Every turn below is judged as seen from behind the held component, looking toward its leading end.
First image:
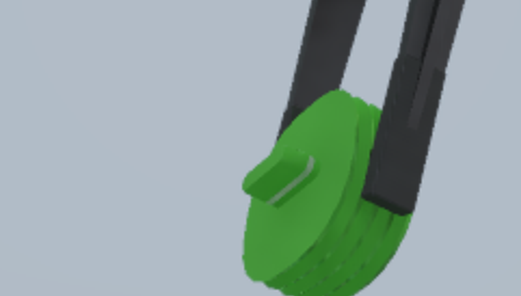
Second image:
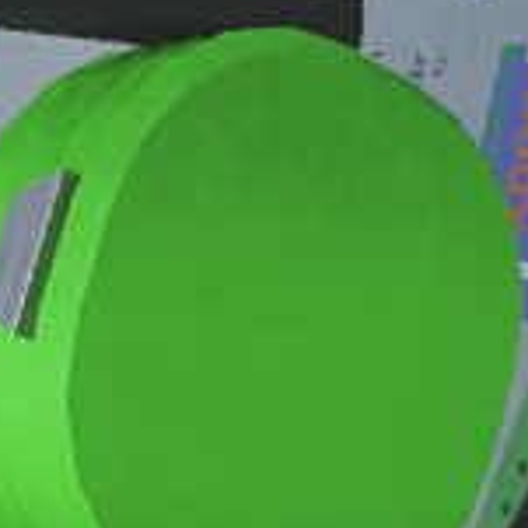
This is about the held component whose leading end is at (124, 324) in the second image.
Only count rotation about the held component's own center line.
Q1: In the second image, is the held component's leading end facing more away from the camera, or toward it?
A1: Away
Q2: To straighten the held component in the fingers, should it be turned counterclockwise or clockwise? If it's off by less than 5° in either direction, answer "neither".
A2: Counterclockwise
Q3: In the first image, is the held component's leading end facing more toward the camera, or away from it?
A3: Toward
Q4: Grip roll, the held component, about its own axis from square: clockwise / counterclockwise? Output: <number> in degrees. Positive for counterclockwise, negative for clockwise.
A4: -17
